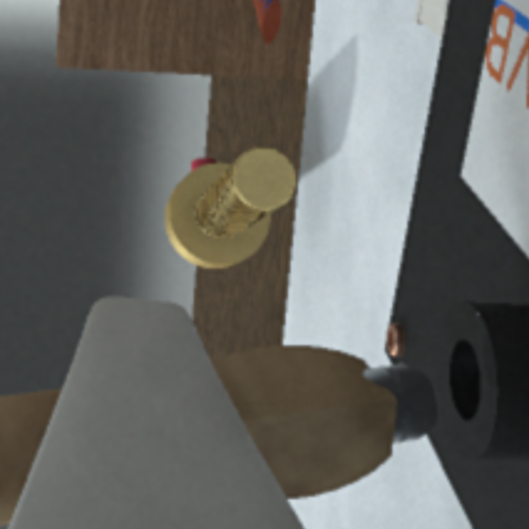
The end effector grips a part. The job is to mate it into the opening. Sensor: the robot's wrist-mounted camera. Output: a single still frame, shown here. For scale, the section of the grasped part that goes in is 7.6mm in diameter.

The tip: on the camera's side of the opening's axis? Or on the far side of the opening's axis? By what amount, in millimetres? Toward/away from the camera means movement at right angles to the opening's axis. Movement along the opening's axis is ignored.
0 mm

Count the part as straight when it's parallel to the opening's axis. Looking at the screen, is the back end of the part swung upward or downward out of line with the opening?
downward

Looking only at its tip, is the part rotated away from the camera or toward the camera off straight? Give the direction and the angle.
Away from the camera, 6.4°

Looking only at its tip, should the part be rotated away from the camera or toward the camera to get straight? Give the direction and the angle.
Toward the camera, 6.4°
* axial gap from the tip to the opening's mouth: 5 mm
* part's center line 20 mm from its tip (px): (239, 425)
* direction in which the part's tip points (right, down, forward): [0.97, -0.06, 0.22]
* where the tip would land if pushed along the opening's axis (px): (466, 401)
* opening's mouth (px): (464, 379)
